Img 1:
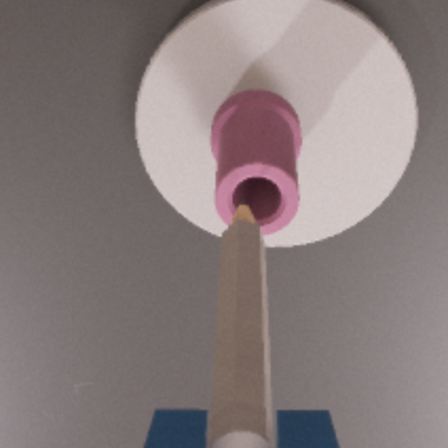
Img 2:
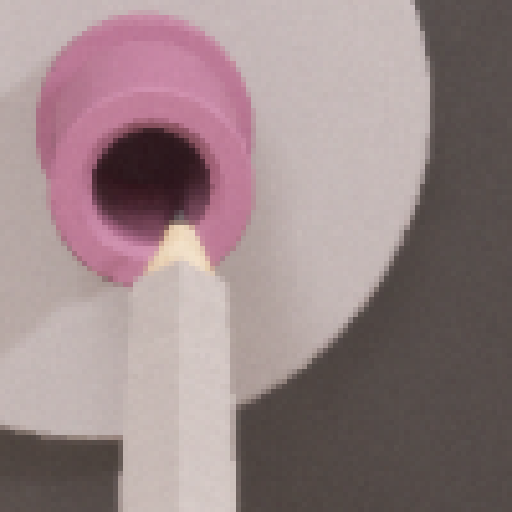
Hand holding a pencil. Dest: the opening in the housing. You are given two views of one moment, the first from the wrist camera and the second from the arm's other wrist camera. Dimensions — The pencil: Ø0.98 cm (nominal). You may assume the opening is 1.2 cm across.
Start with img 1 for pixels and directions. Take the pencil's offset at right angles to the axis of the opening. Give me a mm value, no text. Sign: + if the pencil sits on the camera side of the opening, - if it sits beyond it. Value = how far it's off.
1.4
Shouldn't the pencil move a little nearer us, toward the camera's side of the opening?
No
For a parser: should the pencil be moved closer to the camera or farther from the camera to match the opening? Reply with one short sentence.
It should be moved farther from the camera.
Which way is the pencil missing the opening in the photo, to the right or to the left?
It's missing it to the left.
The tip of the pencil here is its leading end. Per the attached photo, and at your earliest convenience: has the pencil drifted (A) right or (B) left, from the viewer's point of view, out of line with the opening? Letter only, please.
B
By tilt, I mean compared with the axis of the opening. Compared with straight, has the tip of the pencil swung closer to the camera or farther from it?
farther
